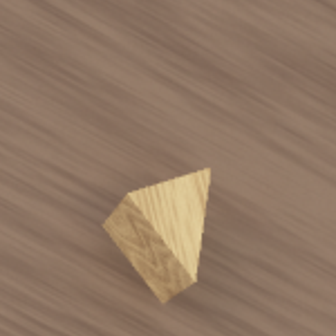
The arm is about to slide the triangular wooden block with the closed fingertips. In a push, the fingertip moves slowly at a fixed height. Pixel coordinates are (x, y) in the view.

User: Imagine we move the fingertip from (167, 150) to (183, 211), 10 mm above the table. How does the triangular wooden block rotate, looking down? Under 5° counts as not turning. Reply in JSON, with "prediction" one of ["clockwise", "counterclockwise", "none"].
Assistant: {"prediction": "clockwise"}
